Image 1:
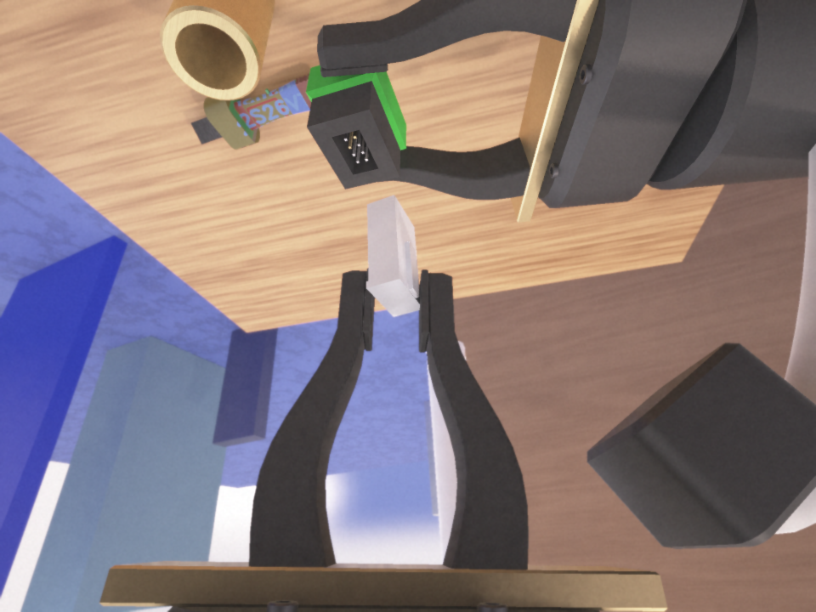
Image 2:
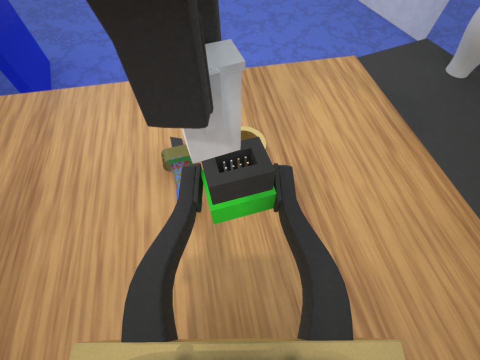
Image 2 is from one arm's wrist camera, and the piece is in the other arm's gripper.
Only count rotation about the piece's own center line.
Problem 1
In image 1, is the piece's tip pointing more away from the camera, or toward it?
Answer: Away

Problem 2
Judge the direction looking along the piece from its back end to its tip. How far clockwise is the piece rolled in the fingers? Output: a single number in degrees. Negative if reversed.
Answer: -24
